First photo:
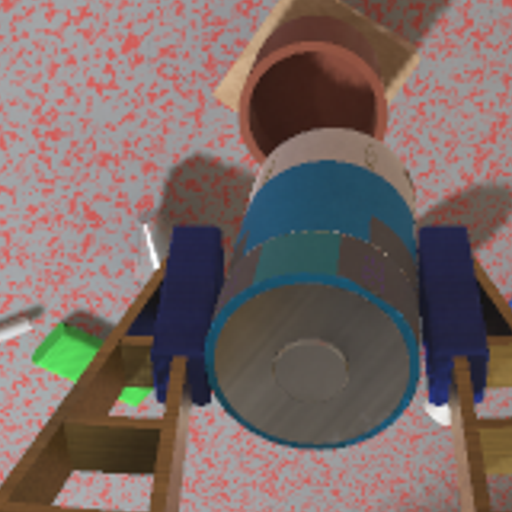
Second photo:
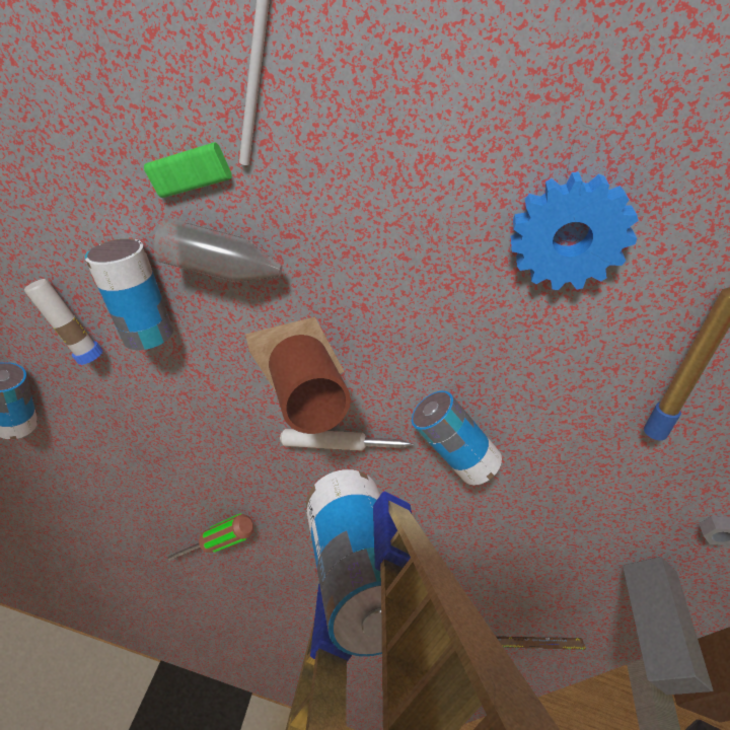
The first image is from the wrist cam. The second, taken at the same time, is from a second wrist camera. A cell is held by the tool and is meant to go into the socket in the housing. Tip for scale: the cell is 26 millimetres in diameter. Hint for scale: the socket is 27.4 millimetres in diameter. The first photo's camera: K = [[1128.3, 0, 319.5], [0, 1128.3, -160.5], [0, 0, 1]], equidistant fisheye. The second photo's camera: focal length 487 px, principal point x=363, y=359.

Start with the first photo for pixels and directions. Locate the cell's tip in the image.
x=334, y=202
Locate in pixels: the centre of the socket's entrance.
x=313, y=115
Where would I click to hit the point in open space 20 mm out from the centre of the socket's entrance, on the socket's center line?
x=310, y=137
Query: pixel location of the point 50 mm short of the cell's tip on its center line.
x=311, y=367
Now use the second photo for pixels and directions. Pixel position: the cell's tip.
x=342, y=500
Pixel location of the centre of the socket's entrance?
x=316, y=404
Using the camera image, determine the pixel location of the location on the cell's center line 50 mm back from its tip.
x=378, y=620
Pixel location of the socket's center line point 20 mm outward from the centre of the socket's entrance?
x=327, y=429
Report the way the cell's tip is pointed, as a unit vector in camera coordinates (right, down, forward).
[-0.22, -0.36, 0.91]
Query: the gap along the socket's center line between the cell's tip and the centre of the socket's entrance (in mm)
58.3 mm
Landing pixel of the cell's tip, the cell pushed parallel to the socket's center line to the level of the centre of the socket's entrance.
x=308, y=411
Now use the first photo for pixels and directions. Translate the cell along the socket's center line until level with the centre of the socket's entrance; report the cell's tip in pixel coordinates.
x=334, y=122
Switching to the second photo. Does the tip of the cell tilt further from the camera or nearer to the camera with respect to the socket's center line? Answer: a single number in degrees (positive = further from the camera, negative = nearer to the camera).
7
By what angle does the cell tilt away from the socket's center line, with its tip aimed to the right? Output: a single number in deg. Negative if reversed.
3
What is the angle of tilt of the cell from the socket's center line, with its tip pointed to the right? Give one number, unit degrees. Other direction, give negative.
3
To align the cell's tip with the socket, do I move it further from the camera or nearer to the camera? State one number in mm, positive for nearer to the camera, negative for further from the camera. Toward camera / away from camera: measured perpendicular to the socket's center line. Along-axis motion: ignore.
1.9
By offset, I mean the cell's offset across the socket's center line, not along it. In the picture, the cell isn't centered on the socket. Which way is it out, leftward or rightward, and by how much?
Leftward, 4.4 mm
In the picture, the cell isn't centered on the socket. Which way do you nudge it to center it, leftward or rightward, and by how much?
Rightward, 4.4 mm
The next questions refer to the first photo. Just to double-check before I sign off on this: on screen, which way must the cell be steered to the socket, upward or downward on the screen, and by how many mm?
Upward, 1.6 mm
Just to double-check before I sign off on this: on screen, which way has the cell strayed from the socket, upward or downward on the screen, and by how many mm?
Downward, 1.6 mm
